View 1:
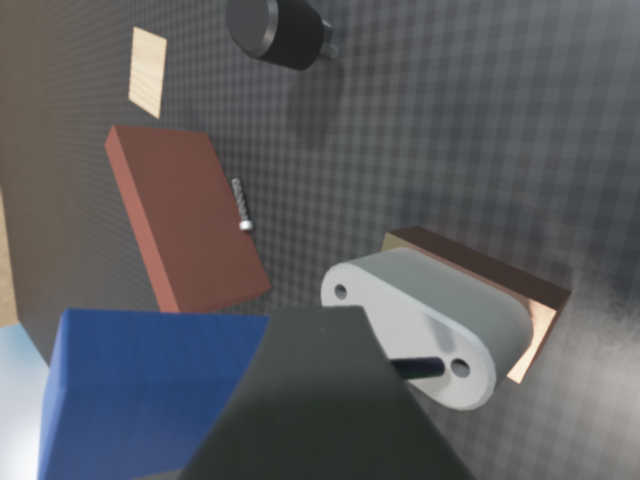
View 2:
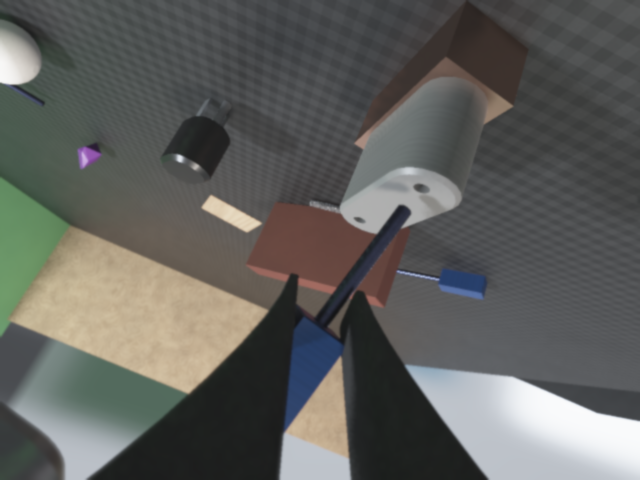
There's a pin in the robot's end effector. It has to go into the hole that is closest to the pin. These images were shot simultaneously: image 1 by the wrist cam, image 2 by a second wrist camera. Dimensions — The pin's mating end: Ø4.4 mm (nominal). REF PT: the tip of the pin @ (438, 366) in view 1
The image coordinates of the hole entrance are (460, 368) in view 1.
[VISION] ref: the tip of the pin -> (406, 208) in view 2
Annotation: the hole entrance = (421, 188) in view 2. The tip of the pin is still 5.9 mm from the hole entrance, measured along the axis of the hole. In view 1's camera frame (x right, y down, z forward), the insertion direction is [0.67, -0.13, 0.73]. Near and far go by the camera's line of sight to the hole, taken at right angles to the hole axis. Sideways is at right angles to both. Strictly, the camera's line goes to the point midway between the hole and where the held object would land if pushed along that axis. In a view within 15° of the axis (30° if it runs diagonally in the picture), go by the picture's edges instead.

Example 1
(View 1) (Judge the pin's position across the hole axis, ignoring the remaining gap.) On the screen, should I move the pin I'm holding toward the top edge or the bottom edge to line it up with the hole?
bottom

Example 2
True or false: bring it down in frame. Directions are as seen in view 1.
True
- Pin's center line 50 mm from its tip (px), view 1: (232, 381)
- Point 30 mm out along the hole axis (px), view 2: (387, 288)
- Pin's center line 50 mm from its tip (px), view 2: (296, 356)
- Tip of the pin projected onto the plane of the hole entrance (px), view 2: (412, 190)
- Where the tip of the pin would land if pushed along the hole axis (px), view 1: (449, 357)

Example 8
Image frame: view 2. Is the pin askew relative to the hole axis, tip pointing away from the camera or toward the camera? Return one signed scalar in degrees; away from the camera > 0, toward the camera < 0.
-9
